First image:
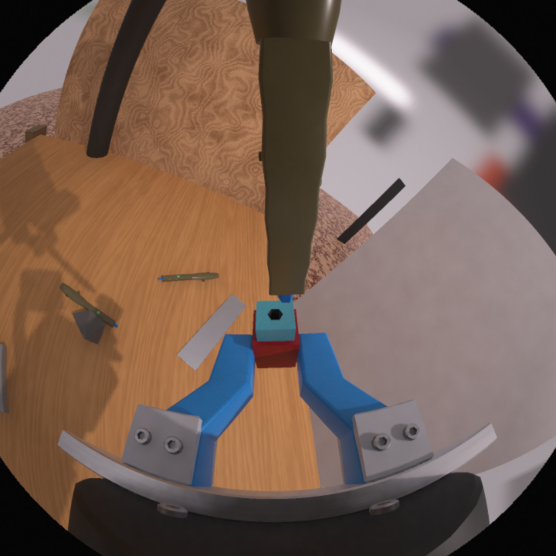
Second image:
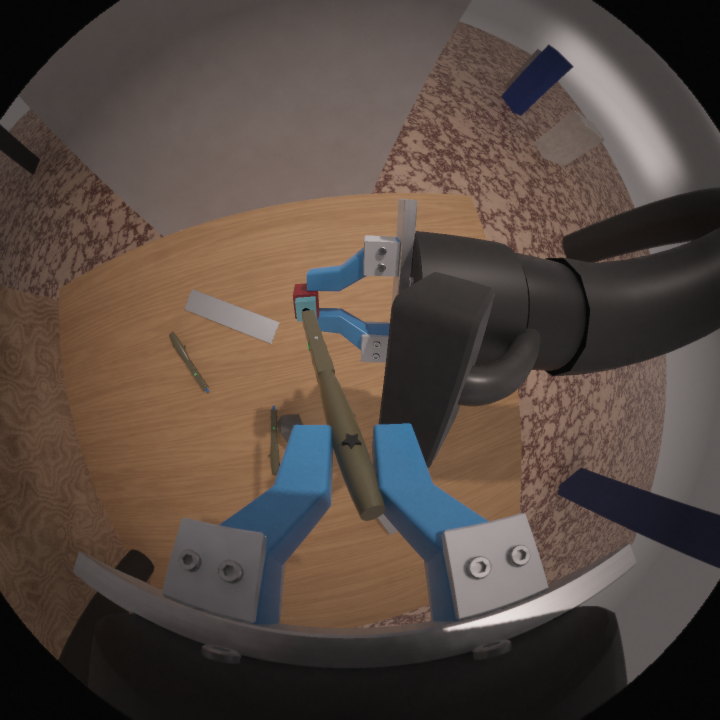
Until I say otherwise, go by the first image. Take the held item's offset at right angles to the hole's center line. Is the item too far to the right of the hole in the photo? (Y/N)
Y
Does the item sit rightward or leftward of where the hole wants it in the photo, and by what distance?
Rightward, 3 mm
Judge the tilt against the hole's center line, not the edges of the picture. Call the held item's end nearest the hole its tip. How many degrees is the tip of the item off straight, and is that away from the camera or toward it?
8.1°, away from the camera
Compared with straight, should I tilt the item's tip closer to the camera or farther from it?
Closer to the camera.
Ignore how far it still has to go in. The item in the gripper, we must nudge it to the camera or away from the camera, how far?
Away from the camera, 1 mm.
